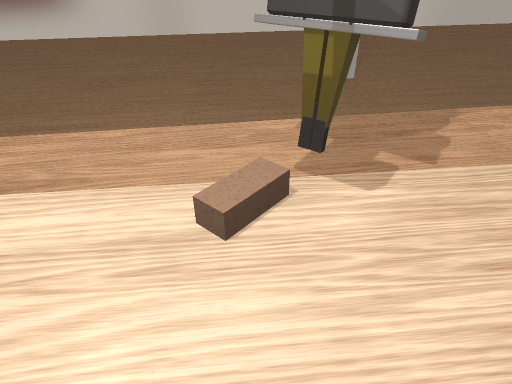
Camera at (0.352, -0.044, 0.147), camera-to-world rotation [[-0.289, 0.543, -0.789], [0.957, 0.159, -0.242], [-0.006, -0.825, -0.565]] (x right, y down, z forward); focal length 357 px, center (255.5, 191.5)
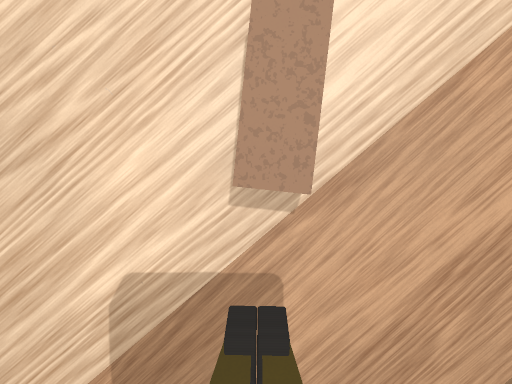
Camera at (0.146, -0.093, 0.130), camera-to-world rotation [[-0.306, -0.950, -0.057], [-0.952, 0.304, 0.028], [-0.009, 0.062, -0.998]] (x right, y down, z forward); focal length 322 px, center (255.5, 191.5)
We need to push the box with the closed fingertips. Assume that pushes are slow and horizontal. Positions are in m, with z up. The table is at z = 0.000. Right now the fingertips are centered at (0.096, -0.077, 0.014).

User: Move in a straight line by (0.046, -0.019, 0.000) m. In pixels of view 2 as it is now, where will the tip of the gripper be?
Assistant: (267, 180)

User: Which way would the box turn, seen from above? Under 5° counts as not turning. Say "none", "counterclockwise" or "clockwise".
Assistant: none
